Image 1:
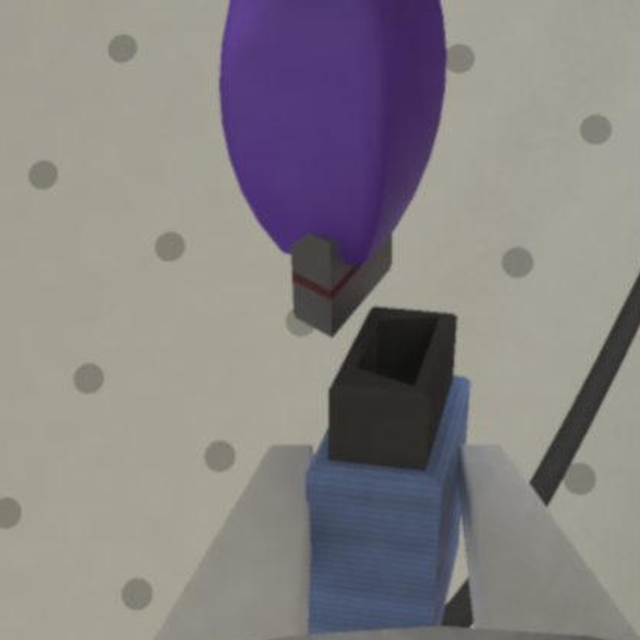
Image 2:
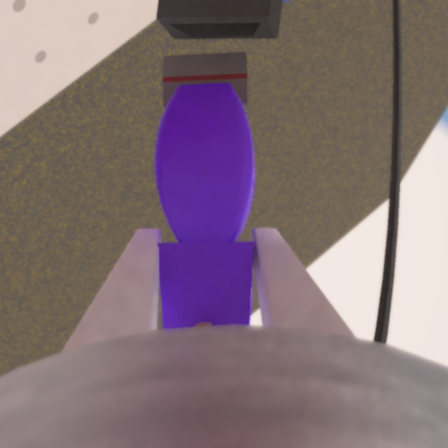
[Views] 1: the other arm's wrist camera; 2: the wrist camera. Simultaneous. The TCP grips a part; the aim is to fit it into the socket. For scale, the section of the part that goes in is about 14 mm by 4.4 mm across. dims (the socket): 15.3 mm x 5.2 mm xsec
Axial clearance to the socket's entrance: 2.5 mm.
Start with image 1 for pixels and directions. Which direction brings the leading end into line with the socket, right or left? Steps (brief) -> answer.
Leading end at (340, 298), socket at (397, 346)
Gap along the axis ≈ 2.5 mm
Pushed straight in, it lands at (339, 325)
Its miss has a component of 58.6 px left
Scale that way ≈ 11.59 px/mm
Offset = 58.6 / 11.59 = 5.1 mm
Answer: Right
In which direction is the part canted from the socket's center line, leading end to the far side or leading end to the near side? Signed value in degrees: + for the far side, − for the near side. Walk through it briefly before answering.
If it were straight, the part would be seen about 69° from end-on
It's seen about 62° from end-on
Its tail end leans 69 - 62 = 7° to the near side, so its leading end points to the far side
Answer: +7
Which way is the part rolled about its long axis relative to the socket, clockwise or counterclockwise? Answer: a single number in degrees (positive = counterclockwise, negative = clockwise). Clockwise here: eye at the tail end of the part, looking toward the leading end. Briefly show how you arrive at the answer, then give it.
Across its leading end, its midline runs from (318, 294) to (362, 302)
Matched to the socket, that would run from (316, 296) to (363, 300)
So it's rolled about 11° clockwise
Answer: -11
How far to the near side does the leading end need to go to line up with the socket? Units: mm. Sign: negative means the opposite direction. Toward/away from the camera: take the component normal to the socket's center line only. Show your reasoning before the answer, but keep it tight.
Image 1: leading end at (340, 298), socket at (397, 346)
Image 2: leading end at (205, 58), socket at (217, 30)
Let g be the gap along the axis, d the offset away from image 1's camera, and s the offset to the right in image 1
s ≈ -5.1 mm
In image 1 it looks 4.0 mm out along the axis: 0.92 g + 0.39 d + 0.01 s = 4.0
In image 2 it looks -1.4 mm across the axis (right is positive): -0.88 d - 0.47 s = -1.4
Solving: g = 2.6 mm, d = 4.3 mm
Answer: +4.3
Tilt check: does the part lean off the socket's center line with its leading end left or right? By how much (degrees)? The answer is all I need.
1° right
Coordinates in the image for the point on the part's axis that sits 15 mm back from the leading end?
(337, 130)
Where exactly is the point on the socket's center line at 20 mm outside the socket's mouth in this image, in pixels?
(407, 106)
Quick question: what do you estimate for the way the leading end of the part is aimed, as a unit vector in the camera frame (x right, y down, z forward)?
[0.01, 0.82, 0.57]
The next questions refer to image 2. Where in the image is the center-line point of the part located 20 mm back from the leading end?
(206, 174)
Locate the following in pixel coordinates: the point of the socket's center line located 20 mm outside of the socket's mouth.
(203, 153)
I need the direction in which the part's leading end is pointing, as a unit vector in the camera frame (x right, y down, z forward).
[0.00, -1.00, 0.10]
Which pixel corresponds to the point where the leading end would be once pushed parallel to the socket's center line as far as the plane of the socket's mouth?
(207, 43)
